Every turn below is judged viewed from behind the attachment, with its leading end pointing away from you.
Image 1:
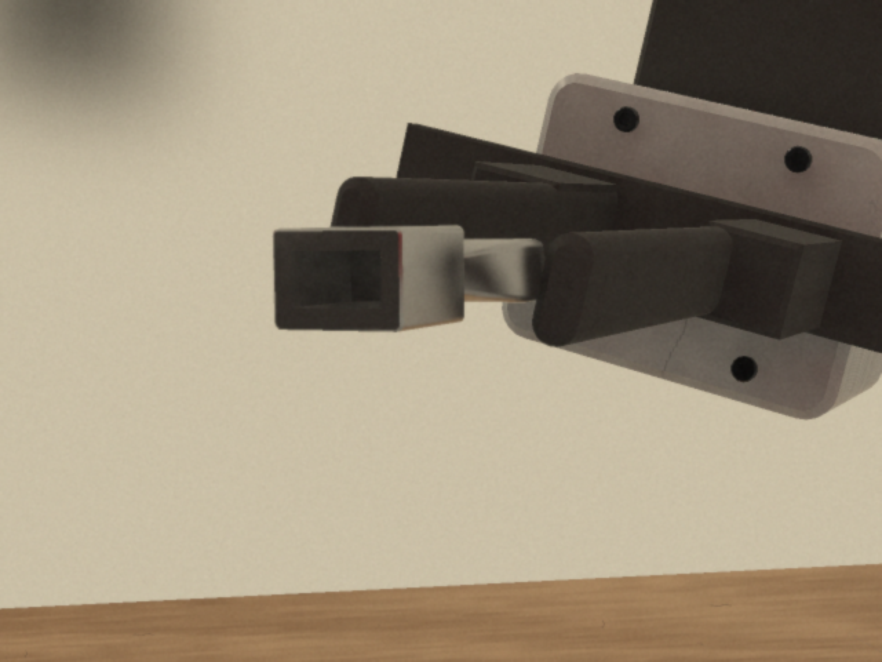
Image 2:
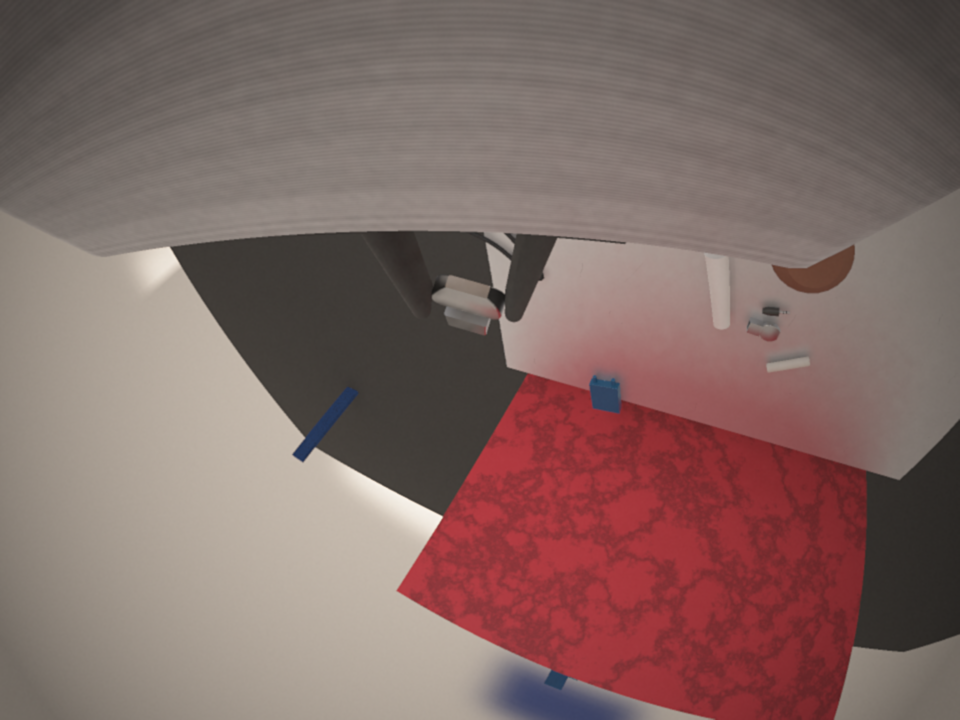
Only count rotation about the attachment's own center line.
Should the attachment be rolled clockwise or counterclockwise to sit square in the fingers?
Counterclockwise
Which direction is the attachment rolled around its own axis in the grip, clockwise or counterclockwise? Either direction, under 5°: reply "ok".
Clockwise
